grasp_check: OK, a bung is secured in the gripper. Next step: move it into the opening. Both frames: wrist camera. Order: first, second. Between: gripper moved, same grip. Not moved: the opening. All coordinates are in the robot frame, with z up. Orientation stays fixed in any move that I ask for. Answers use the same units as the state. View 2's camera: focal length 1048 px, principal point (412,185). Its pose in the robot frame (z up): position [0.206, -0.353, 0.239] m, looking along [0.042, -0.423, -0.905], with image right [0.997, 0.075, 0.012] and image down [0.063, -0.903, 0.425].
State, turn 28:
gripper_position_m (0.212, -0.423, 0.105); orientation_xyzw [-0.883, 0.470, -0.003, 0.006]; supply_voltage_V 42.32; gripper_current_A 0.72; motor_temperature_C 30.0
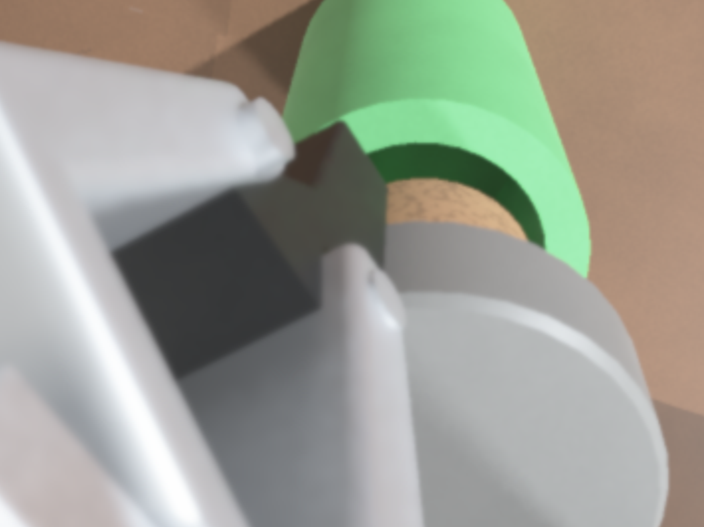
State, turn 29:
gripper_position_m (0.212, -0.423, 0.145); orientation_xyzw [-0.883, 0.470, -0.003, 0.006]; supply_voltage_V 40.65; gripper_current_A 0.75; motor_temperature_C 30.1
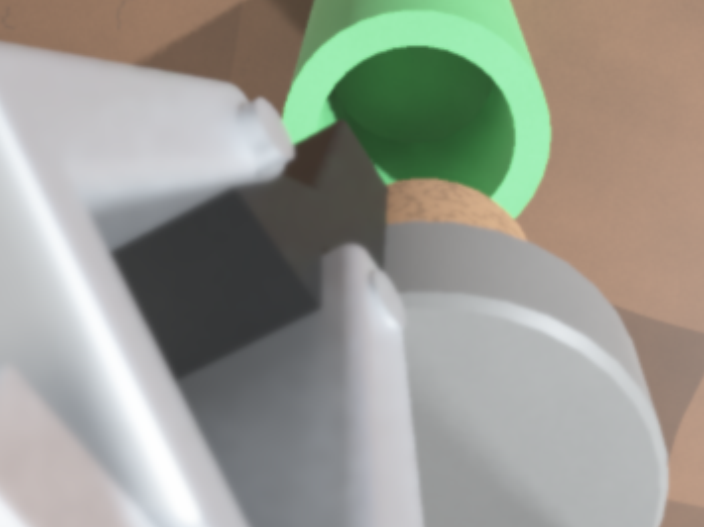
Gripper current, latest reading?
0.75 A
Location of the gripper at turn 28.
(0.212, -0.423, 0.105)
